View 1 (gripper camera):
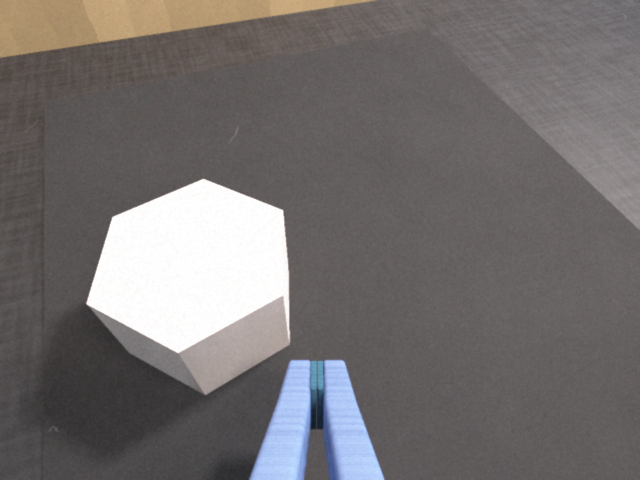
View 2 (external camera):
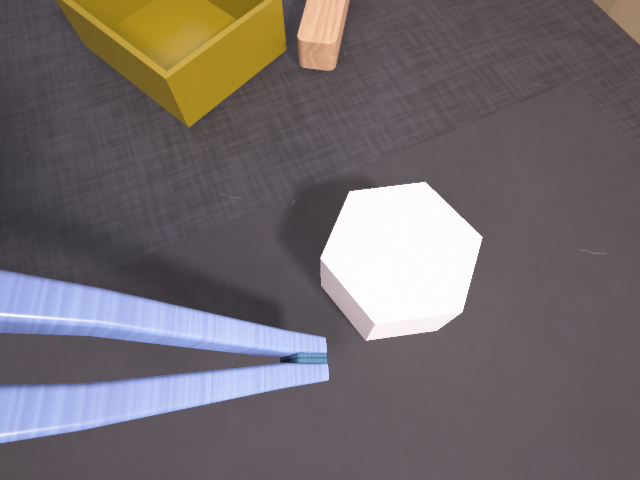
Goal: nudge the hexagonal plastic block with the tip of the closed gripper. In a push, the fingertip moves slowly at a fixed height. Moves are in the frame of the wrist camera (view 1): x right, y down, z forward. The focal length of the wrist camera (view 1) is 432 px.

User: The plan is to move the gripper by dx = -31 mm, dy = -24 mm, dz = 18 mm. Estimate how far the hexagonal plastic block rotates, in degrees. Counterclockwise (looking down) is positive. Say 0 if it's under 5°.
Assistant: 0

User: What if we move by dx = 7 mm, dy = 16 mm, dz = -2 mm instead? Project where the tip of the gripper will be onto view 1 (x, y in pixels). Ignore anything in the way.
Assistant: [339, 435]

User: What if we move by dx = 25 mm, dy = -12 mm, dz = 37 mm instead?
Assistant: [381, 319]

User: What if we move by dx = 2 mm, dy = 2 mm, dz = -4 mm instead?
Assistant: [324, 389]

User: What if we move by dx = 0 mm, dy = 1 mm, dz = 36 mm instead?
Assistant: [317, 352]

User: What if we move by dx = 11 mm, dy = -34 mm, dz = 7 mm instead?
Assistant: [351, 268]

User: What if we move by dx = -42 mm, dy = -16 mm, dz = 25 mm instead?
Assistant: [203, 314]

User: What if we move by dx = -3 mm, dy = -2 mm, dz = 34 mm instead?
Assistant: [310, 345]
